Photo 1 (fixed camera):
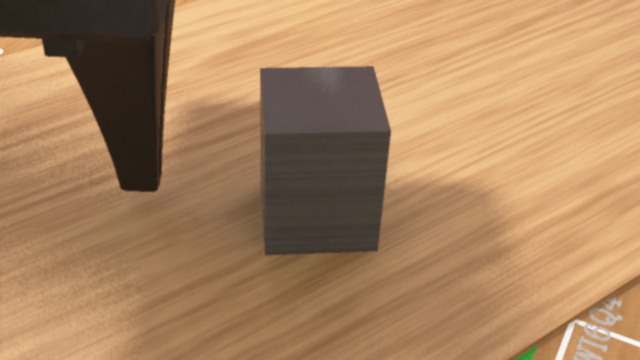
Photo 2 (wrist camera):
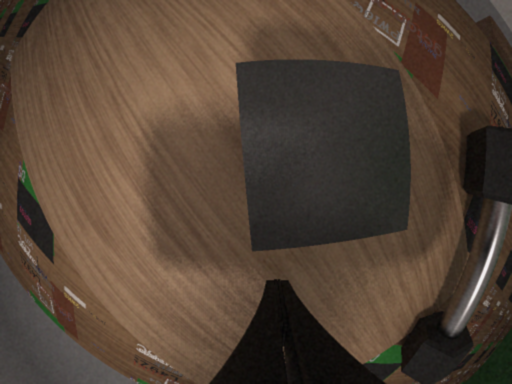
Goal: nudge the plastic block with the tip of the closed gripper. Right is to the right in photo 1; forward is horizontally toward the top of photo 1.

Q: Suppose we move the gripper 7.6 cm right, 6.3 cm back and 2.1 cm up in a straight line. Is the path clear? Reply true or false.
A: false
